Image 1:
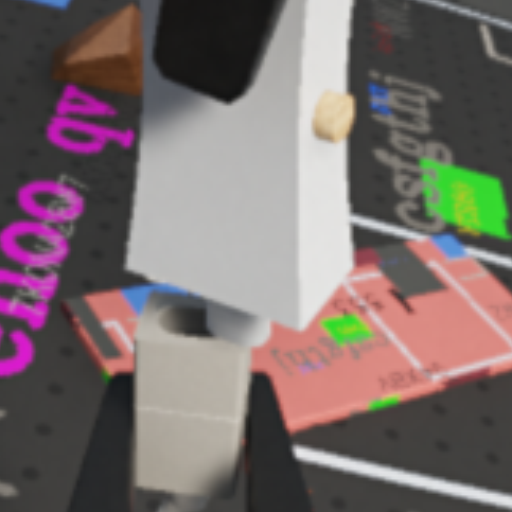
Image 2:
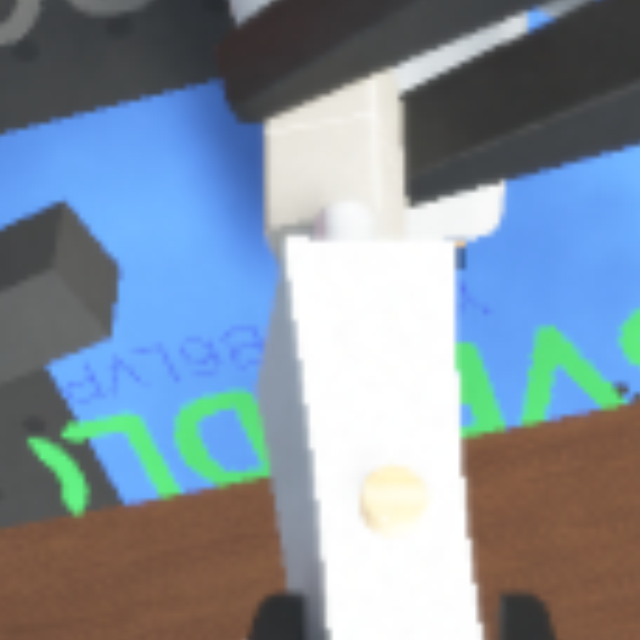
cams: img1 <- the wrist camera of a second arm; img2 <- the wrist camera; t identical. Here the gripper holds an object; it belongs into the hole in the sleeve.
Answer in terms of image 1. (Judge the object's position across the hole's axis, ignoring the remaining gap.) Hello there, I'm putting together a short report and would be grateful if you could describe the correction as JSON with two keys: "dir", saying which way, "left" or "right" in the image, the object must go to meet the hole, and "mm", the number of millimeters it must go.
{"dir": "left", "mm": 5}

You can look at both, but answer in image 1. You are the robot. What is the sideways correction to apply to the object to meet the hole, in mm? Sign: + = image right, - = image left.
-5 mm

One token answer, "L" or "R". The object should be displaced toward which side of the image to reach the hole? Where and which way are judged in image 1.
L

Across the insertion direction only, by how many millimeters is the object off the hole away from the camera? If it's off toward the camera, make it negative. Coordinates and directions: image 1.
-2 mm

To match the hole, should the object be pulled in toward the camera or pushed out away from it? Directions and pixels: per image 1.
Pushed out

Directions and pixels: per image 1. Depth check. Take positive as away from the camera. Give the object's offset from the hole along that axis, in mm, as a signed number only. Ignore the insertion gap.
-2

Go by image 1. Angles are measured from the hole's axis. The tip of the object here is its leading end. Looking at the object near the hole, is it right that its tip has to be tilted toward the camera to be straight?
Yes

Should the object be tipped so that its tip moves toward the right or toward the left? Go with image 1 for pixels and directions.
Its tip should move toward the left.

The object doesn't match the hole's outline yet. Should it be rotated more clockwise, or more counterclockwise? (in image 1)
It should be rotated more counterclockwise.

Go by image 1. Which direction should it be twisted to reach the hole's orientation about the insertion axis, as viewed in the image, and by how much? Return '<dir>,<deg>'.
counterclockwise,21
